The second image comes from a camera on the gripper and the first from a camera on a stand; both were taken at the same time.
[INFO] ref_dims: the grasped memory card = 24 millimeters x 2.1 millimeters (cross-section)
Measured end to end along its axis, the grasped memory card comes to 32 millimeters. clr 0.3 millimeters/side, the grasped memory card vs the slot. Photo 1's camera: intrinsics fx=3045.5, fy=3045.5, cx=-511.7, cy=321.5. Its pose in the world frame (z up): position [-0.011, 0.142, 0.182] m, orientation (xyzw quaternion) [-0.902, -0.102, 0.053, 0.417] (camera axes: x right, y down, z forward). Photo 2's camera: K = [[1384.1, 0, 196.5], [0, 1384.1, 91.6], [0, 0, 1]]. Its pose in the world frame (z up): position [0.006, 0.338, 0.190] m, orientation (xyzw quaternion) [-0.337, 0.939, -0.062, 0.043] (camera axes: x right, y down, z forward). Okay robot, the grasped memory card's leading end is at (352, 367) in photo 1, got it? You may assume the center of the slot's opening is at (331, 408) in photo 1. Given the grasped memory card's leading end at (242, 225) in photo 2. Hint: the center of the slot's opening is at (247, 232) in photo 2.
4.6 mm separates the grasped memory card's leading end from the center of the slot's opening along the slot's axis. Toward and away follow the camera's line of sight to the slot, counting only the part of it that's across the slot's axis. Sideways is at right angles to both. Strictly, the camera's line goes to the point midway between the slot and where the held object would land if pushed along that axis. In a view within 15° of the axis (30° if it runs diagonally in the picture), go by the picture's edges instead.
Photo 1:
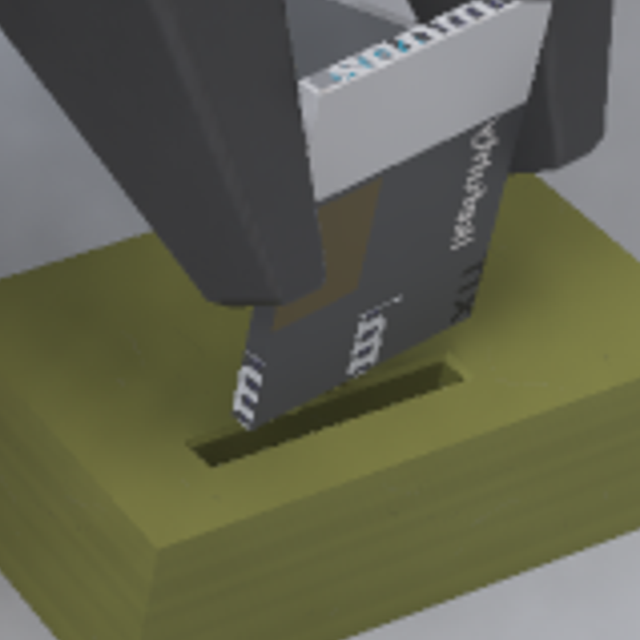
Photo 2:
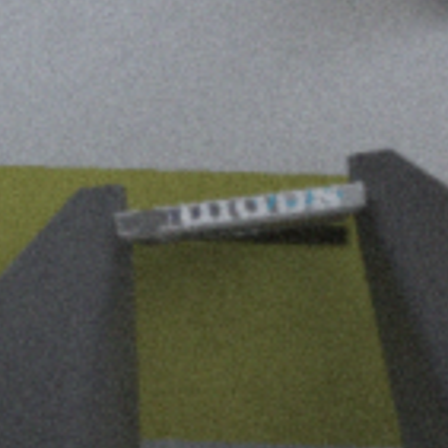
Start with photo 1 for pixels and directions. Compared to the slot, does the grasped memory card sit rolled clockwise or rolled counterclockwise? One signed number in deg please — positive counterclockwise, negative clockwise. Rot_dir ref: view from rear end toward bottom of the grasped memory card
9

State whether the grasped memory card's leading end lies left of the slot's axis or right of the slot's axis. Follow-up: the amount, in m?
Right, 0.001 m
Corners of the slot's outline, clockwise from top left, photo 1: (192, 443), (445, 355), (466, 375), (211, 463)
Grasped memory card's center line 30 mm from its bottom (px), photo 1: (425, 53)
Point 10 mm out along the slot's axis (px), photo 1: (353, 312)
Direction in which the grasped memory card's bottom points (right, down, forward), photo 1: [0.01, 0.76, 0.65]
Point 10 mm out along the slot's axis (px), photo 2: (247, 228)
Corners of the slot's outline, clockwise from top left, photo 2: (148, 219), (348, 225), (348, 246), (147, 240)
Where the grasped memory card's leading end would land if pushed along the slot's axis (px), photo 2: (242, 227)
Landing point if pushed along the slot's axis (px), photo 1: (342, 410)
